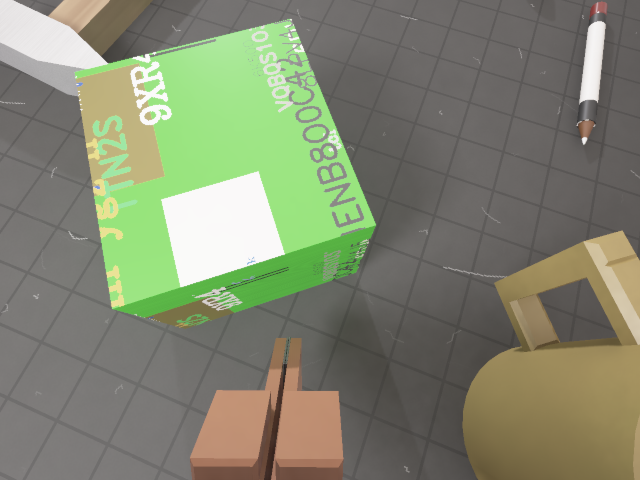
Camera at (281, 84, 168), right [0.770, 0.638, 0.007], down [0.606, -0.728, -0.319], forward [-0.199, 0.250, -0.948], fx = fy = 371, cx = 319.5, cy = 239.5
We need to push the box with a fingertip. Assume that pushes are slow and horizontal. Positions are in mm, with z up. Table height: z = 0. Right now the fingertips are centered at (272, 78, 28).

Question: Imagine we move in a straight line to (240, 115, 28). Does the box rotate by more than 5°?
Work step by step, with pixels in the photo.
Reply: The push goes from (289, 362) to (290, 233).
In the photo, it goes mostly up.
The center of mass is at (234, 185).
The push's line passes right of the center of mass.
Pushing up, right of the center of mass, turns it counterclockwise.
Answer: Yes

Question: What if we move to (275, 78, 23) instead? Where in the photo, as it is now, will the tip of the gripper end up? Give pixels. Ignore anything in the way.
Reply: (296, 367)
